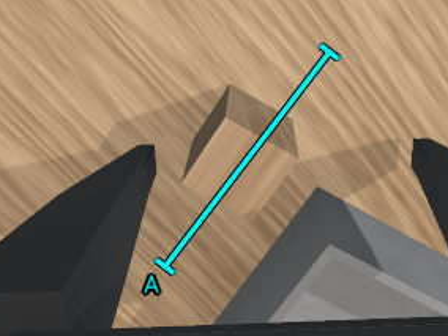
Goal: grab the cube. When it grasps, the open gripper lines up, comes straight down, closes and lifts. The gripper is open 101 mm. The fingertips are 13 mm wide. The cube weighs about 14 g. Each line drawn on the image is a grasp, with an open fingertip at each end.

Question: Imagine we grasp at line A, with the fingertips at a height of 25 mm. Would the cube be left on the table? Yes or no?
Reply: No
